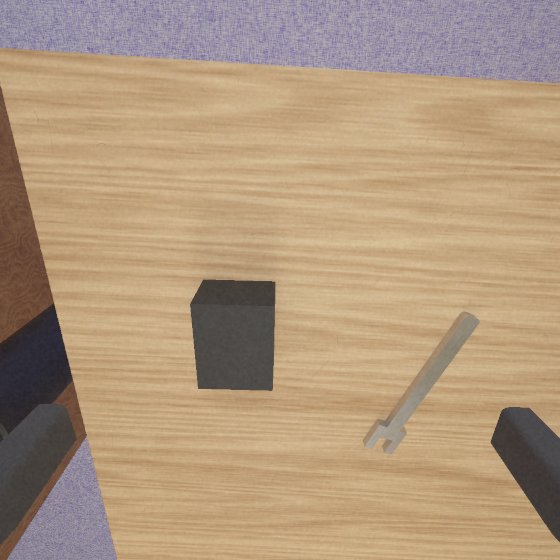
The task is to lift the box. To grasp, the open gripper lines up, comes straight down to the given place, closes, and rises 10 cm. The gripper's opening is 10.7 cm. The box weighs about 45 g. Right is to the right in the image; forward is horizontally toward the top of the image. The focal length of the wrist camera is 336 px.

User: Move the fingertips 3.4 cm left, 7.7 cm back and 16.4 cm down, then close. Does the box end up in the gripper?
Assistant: Yes.

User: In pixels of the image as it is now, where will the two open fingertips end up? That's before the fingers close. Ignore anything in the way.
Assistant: (173, 330) and (307, 331)
